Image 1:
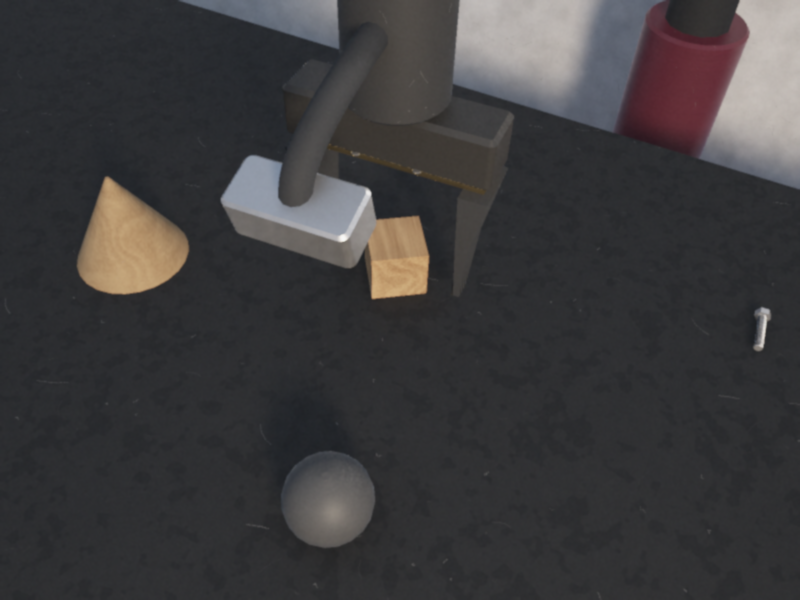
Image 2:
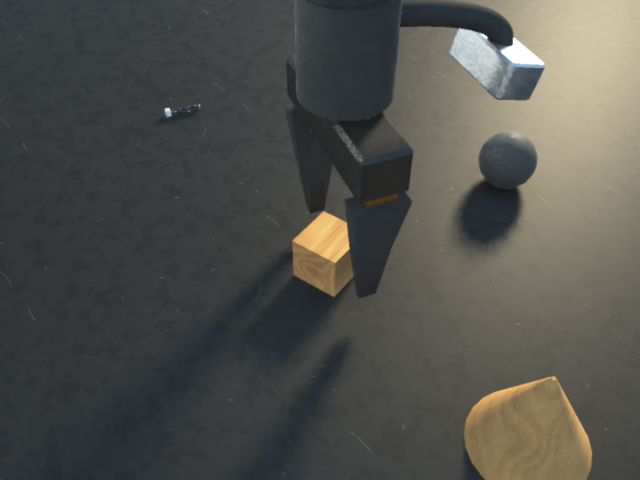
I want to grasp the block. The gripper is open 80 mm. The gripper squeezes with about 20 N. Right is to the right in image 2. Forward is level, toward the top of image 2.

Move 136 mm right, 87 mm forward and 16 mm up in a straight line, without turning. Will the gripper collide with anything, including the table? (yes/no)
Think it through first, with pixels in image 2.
Path of the gripper's tip: (339, 249) to (520, 151)
Height above the table: 15 mm to 31 mm
Nothing is in the way.
Answer: no
